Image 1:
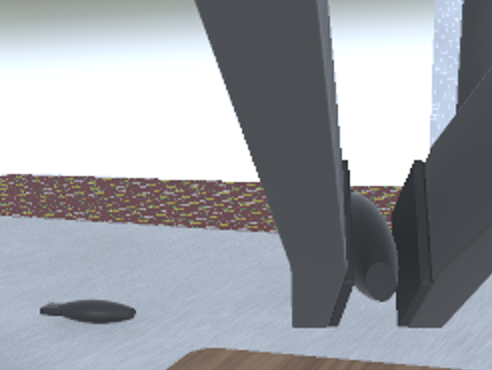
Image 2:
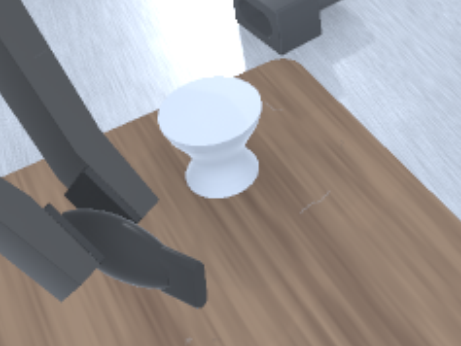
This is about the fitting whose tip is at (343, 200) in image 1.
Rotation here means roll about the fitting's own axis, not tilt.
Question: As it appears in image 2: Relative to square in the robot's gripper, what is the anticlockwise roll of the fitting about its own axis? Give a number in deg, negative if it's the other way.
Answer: -18.7
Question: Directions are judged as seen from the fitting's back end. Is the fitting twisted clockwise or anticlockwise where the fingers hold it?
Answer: Anticlockwise
